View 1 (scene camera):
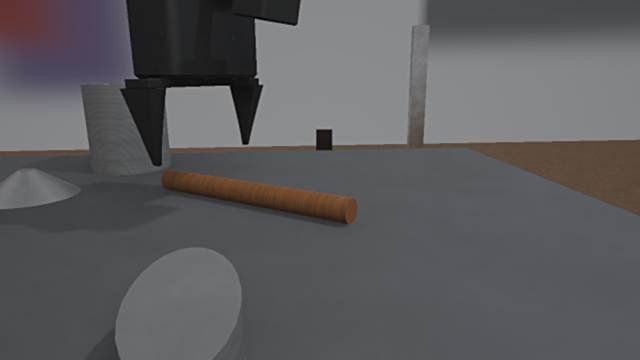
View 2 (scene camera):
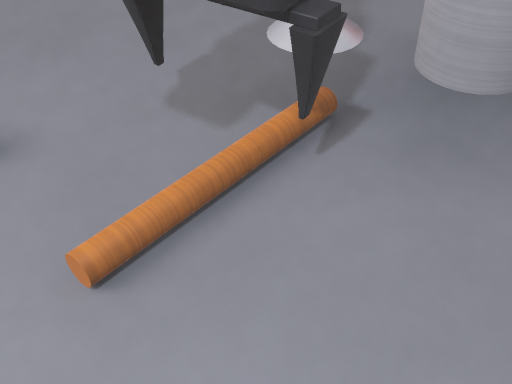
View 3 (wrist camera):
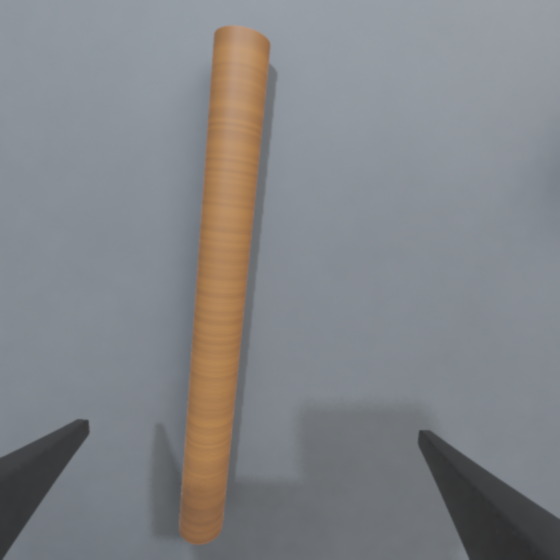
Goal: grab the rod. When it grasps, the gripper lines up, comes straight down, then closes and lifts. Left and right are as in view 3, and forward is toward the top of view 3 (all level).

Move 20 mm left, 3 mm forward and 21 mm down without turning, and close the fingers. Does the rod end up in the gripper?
No.

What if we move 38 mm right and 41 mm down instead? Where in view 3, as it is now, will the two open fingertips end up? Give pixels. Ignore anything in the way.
(232, 367) and (470, 375)
